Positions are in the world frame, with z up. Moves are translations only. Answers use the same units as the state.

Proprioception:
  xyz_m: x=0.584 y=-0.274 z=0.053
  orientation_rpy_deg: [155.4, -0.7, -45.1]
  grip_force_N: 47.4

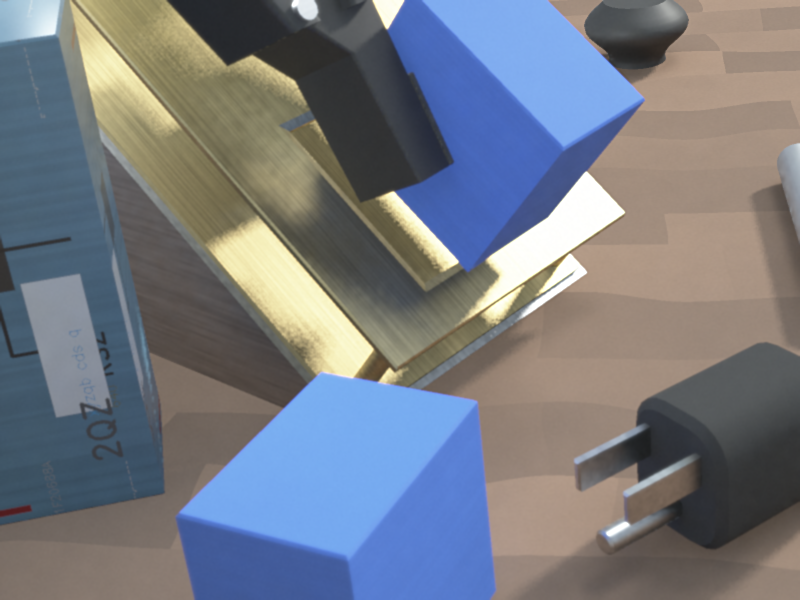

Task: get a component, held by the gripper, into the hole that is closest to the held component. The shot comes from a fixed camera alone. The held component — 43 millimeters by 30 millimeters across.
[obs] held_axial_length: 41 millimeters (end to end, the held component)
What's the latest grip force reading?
47.4 N
